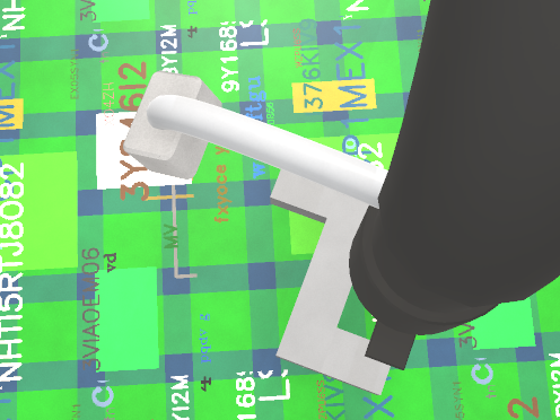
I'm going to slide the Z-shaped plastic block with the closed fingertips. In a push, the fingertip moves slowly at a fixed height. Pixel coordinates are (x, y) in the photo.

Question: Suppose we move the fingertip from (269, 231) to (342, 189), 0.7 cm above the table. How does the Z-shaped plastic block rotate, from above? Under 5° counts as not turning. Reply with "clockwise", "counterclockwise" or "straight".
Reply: clockwise
